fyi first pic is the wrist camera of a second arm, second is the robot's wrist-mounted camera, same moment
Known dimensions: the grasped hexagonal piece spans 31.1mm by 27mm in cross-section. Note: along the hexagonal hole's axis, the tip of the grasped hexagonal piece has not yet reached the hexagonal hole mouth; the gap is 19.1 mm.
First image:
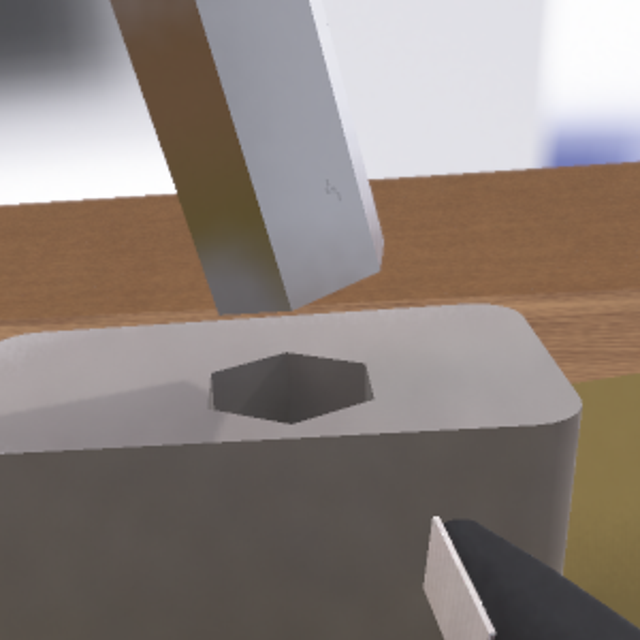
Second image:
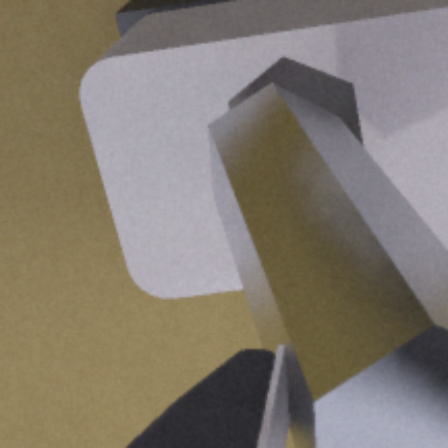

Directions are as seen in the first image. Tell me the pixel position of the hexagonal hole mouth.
(288, 385)
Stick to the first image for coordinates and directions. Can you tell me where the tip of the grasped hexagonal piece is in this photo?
(302, 277)
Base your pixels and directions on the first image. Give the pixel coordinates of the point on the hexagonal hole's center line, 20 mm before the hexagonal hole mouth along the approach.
(284, 274)
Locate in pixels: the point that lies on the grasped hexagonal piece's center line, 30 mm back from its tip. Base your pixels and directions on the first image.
(247, 95)
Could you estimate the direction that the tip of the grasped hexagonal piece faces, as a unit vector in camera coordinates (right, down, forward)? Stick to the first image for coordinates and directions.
[0.34, 0.83, 0.44]
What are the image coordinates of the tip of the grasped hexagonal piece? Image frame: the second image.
(275, 157)
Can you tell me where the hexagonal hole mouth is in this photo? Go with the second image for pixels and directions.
(297, 128)
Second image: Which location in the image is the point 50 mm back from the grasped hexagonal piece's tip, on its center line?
(320, 239)
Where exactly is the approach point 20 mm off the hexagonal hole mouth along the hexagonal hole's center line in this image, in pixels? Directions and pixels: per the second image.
(289, 156)
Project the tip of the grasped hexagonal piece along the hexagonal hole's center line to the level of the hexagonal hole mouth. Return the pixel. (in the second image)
(284, 130)
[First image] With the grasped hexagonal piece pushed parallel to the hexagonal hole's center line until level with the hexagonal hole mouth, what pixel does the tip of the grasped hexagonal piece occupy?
(305, 384)
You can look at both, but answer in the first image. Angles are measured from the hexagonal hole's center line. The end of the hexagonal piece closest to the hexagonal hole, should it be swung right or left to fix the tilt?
It should be swung left.
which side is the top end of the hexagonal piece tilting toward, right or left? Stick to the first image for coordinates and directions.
left
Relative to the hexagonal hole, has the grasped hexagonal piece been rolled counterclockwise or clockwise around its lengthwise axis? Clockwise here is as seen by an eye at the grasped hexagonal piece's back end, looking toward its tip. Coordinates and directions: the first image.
clockwise
